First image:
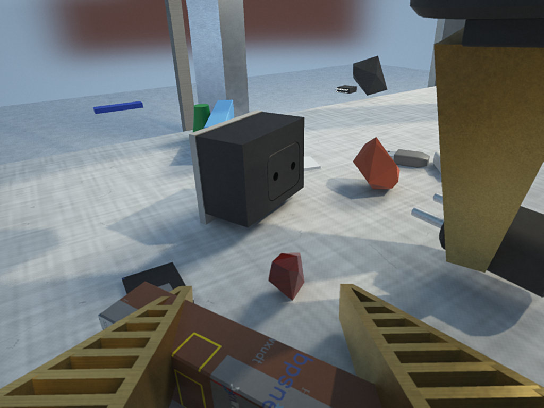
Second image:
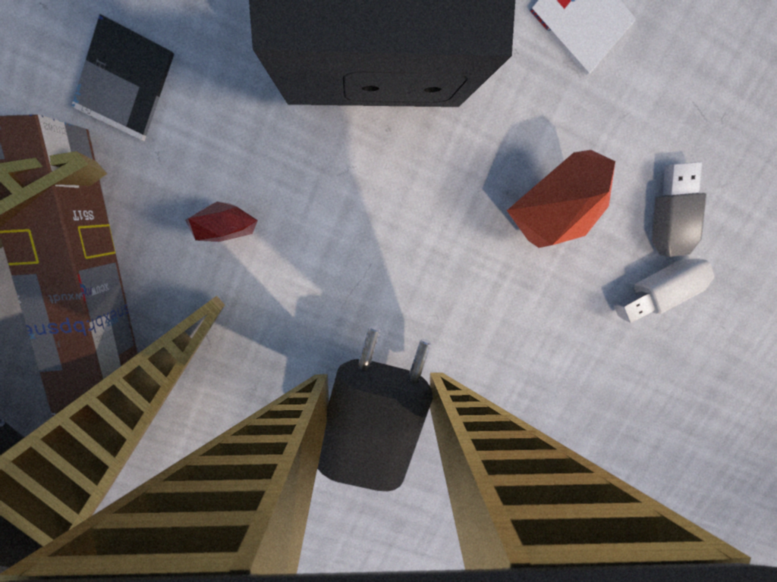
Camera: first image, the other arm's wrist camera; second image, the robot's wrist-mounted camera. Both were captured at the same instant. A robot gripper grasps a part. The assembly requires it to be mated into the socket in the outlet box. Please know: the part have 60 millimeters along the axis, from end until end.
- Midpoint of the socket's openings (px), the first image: (284, 170)
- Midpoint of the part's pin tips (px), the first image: (424, 203)
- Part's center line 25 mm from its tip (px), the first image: (476, 225)
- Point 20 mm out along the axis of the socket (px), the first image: (314, 177)
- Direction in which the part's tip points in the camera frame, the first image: [-0.65, -0.39, 0.66]
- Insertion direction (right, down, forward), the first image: [-0.83, -0.23, 0.51]
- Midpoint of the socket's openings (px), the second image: (401, 89)
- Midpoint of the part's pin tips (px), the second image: (400, 334)
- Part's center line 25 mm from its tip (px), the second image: (381, 394)
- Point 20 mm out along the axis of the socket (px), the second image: (401, 158)
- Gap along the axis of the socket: 79.0 mm
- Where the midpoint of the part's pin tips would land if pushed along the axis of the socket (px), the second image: (401, 90)
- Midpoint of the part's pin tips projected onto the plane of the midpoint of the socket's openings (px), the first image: (284, 172)
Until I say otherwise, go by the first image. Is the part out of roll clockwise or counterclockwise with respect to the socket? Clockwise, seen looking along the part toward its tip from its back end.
Counterclockwise
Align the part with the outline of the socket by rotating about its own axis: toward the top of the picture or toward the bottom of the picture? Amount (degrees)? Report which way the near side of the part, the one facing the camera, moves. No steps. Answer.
Up, 4°
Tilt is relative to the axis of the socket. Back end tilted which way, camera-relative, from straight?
Toward the camera.
